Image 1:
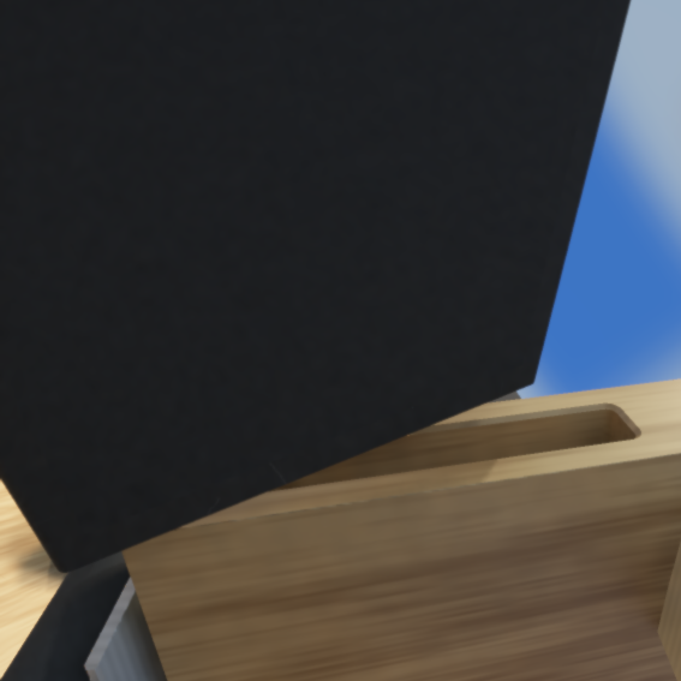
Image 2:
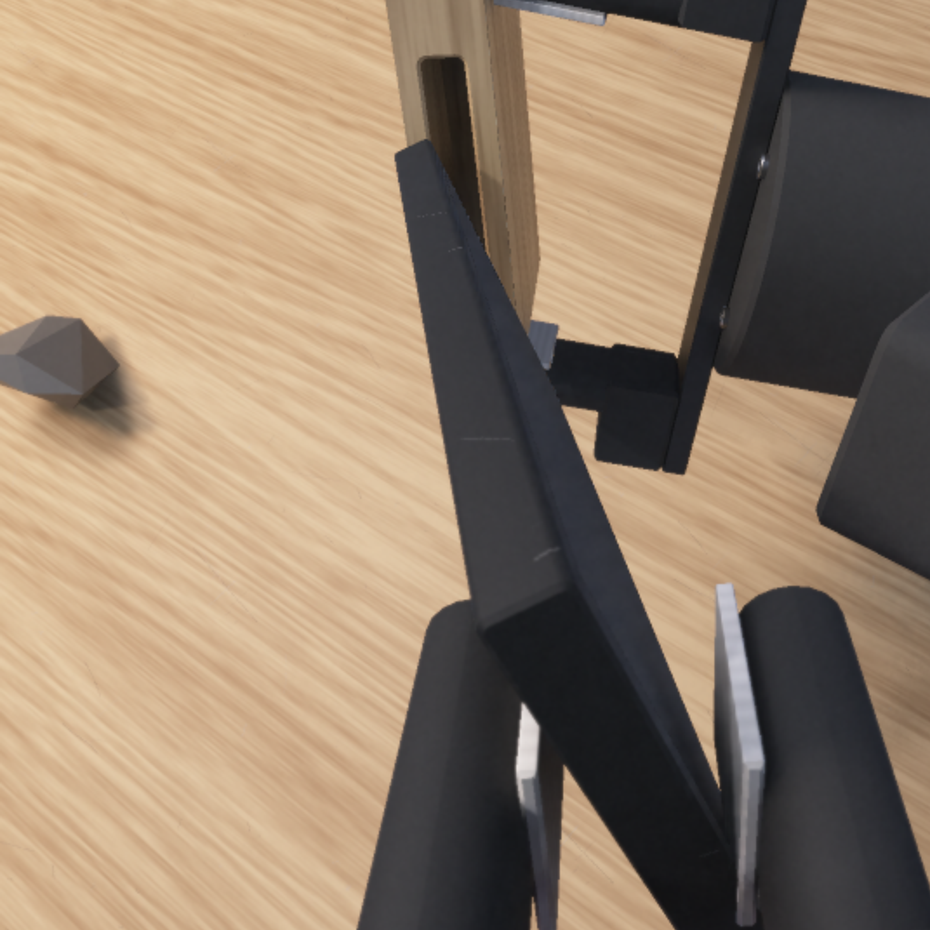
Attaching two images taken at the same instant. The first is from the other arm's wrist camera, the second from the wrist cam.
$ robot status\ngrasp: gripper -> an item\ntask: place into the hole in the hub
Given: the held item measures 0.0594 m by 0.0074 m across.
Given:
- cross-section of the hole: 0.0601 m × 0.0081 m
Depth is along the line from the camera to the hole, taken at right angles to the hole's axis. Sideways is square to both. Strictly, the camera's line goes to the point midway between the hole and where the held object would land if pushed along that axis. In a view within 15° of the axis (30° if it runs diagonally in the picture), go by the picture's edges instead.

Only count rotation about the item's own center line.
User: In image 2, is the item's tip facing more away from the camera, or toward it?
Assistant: away

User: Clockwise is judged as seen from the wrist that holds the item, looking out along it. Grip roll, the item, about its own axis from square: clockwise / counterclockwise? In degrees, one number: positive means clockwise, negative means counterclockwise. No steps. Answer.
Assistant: -19
